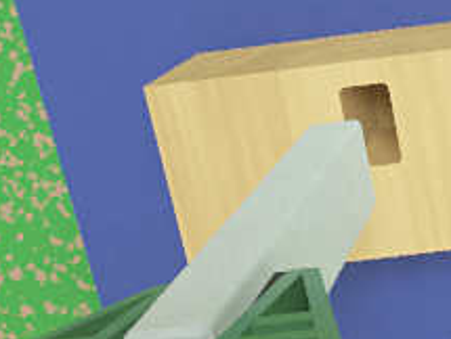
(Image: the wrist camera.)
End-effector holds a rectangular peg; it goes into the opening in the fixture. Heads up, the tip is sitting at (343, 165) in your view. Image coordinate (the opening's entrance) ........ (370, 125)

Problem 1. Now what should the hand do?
It's lined up and straight, so slide it straight in.
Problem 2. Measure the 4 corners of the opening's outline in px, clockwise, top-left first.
(337, 88), (387, 81), (402, 162), (353, 168)
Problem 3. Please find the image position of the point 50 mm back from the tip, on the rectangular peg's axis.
(278, 259)
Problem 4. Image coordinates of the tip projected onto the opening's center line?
(343, 165)
